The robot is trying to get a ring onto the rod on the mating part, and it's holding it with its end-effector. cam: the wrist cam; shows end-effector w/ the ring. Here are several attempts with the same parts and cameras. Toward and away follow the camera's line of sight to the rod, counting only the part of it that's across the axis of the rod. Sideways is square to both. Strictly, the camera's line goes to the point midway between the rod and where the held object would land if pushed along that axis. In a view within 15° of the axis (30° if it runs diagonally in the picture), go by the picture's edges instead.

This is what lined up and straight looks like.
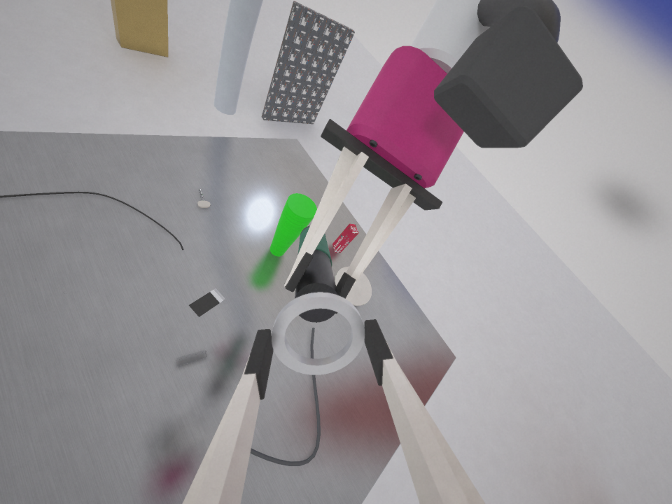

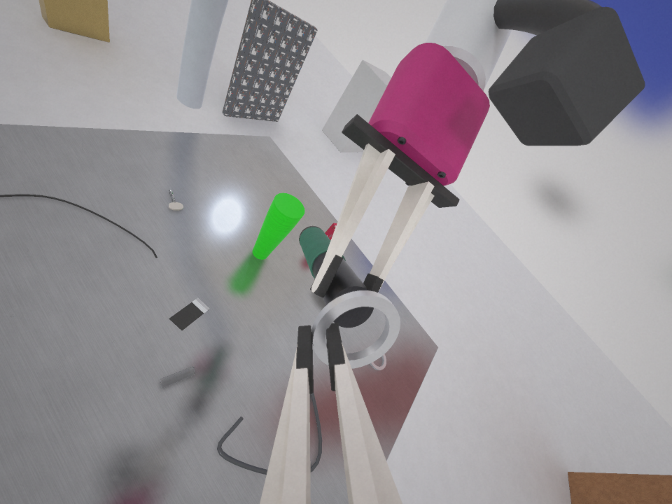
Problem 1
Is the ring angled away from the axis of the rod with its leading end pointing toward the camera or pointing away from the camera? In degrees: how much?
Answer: Toward, 4°

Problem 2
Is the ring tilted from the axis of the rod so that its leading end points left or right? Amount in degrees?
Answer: Right, 2°

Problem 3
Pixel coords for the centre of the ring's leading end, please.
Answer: (355, 328)

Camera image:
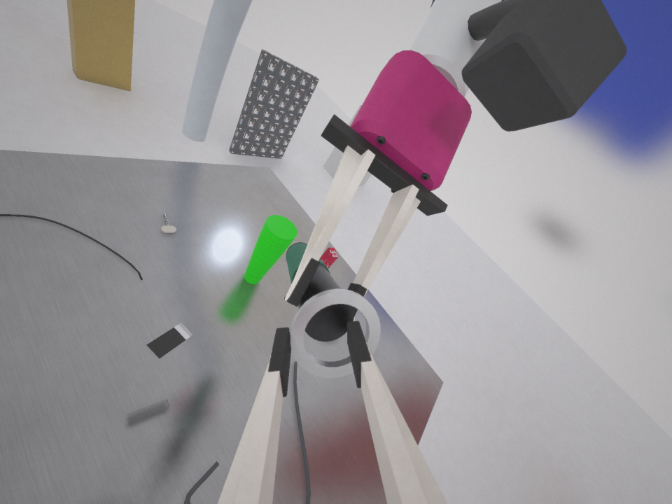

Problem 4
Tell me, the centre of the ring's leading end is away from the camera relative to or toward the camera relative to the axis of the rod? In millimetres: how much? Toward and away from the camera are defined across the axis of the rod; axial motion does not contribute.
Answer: Away, 6.9 mm

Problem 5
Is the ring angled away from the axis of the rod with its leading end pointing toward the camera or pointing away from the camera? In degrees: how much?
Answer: Away, 2°

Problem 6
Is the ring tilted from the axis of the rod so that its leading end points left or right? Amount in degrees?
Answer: 0°

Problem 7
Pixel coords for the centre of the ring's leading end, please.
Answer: (335, 331)

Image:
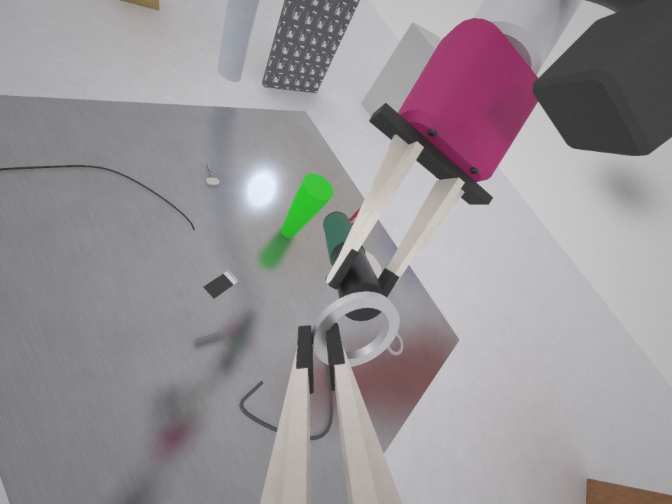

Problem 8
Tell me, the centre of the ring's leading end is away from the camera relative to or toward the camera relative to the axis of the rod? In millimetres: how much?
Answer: Toward, 2.6 mm

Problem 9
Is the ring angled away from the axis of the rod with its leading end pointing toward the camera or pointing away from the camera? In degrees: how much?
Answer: Toward, 6°

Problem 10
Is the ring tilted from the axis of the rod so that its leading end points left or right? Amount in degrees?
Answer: Left, 9°

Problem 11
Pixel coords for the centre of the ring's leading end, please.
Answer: (355, 328)

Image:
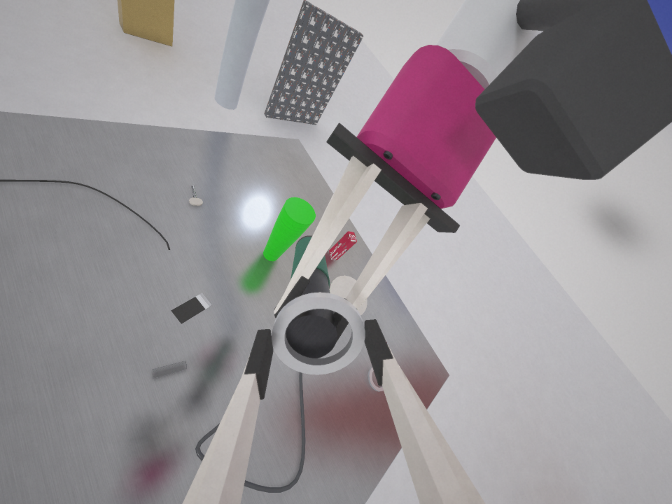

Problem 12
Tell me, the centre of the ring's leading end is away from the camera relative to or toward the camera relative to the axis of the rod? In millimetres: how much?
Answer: Toward, 4.9 mm

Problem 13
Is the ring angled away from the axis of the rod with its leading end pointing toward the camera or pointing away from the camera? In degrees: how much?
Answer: 0°

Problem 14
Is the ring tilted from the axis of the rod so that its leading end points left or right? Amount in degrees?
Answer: Right, 2°

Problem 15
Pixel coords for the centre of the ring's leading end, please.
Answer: (319, 332)

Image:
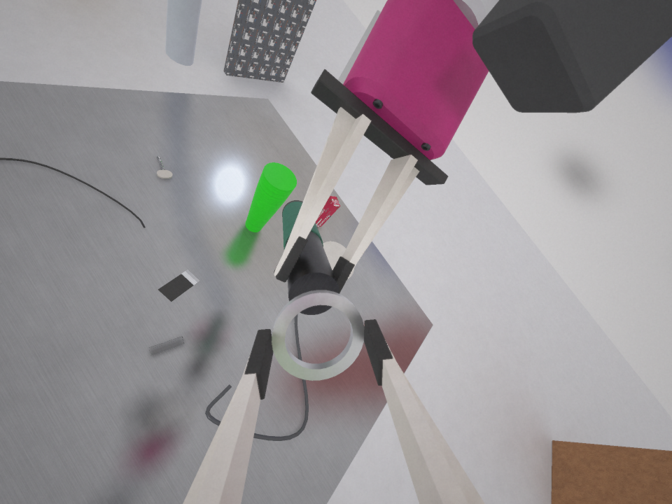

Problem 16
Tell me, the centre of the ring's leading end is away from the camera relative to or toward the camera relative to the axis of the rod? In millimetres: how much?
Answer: Away, 11.5 mm

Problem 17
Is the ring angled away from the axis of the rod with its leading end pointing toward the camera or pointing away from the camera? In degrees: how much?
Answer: Away, 17°

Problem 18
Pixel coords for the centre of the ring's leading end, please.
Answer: (318, 333)

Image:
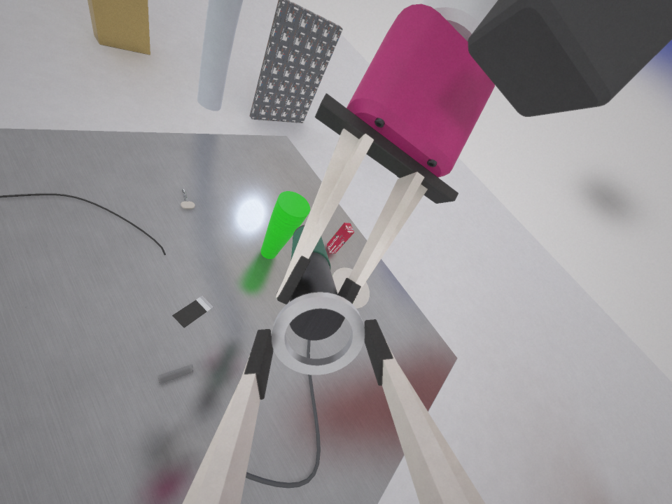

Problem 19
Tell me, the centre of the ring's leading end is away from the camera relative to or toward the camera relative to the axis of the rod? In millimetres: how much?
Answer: Away, 6.6 mm

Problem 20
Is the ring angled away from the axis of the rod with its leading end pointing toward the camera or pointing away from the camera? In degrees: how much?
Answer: 0°

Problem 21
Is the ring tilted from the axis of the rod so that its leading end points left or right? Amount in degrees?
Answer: Right, 2°

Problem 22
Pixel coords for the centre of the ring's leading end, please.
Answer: (318, 332)

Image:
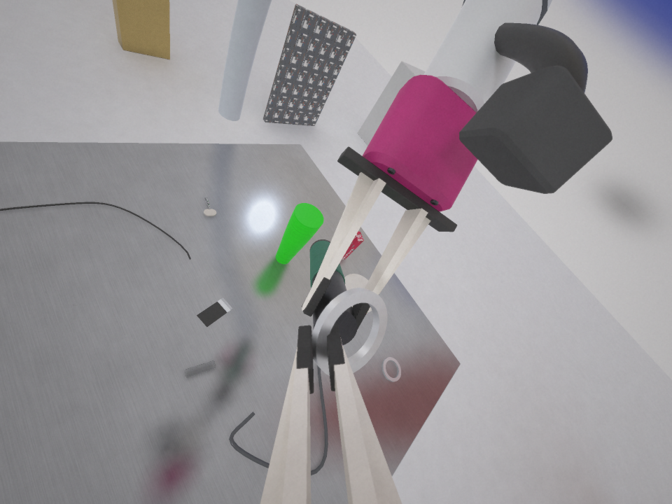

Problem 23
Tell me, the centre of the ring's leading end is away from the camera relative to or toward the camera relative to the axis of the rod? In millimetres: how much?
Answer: Toward, 14.2 mm

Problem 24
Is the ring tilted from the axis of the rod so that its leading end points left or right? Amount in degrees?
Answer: Left, 29°

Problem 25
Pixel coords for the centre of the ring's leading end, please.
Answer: (349, 329)
